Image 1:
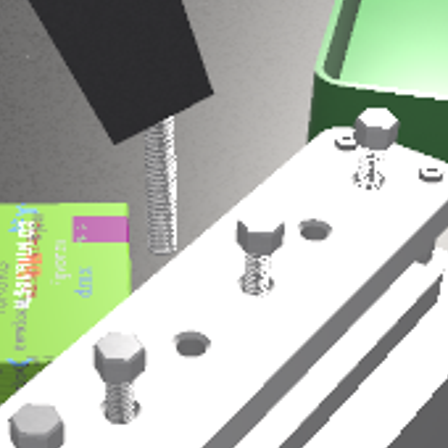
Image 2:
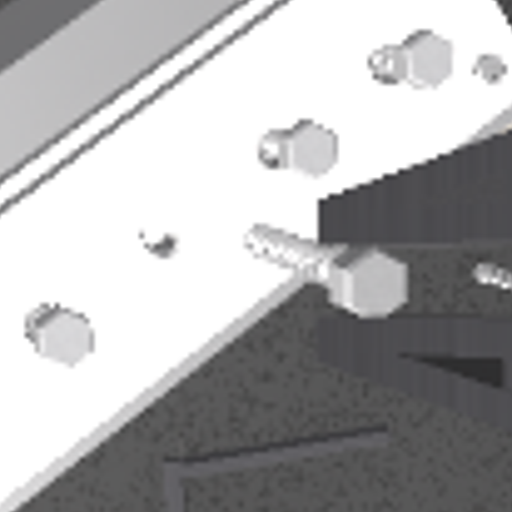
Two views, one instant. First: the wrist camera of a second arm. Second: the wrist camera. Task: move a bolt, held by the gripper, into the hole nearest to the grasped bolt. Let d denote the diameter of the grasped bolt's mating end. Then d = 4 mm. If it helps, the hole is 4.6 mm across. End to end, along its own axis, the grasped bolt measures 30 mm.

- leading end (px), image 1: (162, 248)
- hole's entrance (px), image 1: (191, 344)
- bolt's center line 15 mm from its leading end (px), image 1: (159, 149)
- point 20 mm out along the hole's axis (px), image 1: (196, 230)
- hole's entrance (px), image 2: (164, 233)
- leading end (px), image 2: (259, 239)
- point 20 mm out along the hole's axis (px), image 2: (215, 252)
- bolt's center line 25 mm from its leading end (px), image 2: (356, 277)
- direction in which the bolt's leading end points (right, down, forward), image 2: [-0.30, -0.17, 0.94]
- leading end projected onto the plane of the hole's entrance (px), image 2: (206, 223)
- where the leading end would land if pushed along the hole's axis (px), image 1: (159, 356)
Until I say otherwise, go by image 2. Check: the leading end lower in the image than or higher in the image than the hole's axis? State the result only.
higher
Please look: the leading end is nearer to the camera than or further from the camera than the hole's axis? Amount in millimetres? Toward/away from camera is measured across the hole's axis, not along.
further, 4.7 mm
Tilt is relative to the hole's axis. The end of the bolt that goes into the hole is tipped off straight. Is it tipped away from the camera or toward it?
toward
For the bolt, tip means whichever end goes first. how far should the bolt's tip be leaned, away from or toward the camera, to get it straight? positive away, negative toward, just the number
+2°
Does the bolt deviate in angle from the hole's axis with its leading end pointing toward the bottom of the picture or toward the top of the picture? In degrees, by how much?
up, 1 degree
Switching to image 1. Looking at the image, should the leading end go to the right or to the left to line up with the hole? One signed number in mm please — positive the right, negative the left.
4.6
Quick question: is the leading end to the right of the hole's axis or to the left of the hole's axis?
left
